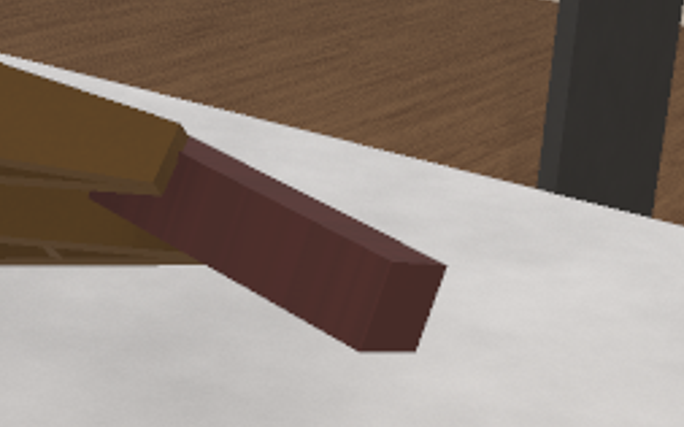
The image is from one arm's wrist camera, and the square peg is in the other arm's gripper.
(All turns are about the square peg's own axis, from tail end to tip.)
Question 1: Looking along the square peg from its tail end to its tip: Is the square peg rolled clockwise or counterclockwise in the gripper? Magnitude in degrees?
Clockwise, 32 degrees

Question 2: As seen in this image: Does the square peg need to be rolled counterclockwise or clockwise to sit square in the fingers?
Clockwise
